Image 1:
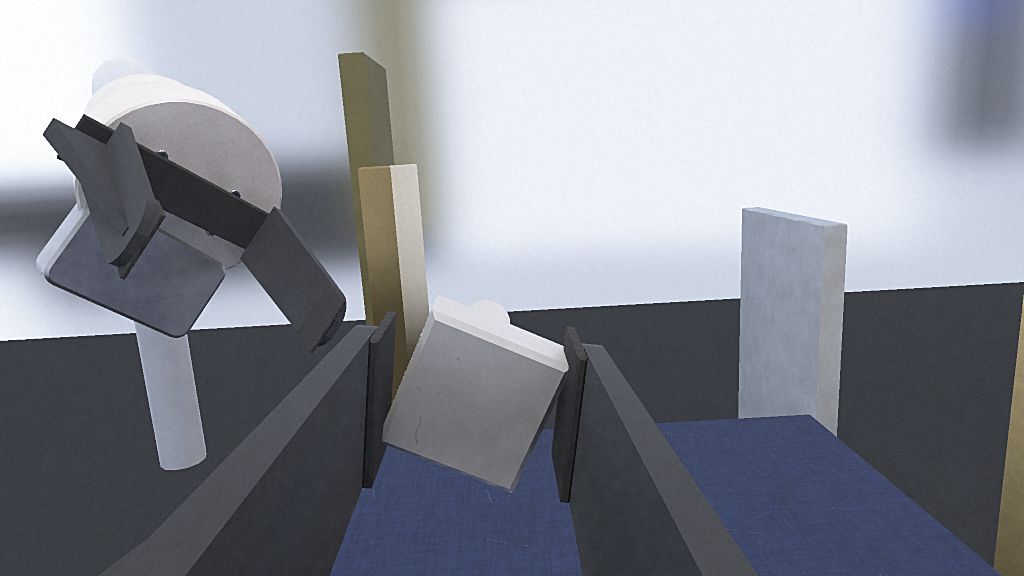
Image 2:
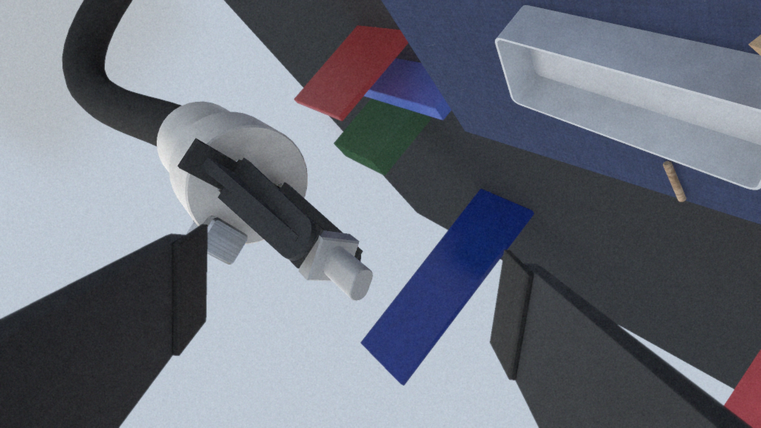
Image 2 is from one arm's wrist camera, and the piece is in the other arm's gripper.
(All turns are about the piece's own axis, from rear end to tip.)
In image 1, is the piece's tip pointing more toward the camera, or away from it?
Away

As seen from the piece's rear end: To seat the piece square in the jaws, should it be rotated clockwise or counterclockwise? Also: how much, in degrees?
Counterclockwise, 18 degrees
